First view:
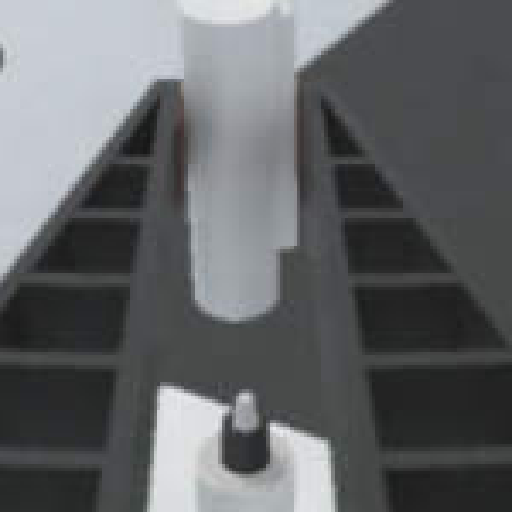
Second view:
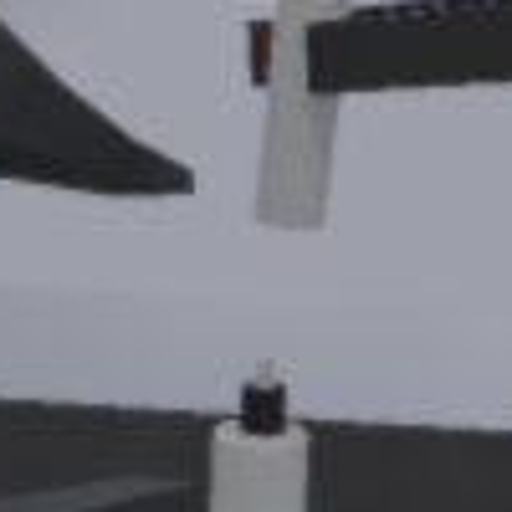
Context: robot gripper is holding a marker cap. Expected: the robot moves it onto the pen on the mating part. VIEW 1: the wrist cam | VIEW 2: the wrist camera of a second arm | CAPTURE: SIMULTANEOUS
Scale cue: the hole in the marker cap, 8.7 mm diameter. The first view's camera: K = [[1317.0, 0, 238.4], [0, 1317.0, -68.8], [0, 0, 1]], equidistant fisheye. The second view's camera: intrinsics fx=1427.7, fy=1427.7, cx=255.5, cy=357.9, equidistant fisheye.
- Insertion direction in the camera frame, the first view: [0.00, 0.93, 0.37]
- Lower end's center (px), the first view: (236, 294)
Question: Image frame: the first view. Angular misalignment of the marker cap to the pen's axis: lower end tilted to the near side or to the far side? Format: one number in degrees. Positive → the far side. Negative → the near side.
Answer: 3
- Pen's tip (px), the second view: (265, 354)
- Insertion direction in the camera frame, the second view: [-0.05, 0.97, 0.22]
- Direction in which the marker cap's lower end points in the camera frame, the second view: [-0.11, 0.97, 0.22]
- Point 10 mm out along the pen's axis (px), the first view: (245, 344)
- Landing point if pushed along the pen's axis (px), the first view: (236, 407)
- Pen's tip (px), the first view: (245, 397)
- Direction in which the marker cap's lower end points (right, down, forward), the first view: [0.03, 0.91, 0.42]
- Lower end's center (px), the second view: (288, 225)
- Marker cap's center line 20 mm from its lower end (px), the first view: (232, 172)
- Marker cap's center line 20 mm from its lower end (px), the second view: (303, 96)
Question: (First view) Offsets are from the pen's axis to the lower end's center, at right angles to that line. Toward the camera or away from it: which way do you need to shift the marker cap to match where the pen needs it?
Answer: Away
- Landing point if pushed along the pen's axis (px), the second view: (281, 355)
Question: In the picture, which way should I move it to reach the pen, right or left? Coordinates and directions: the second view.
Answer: left
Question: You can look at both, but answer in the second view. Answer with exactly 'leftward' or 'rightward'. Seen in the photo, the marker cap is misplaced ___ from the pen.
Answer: rightward
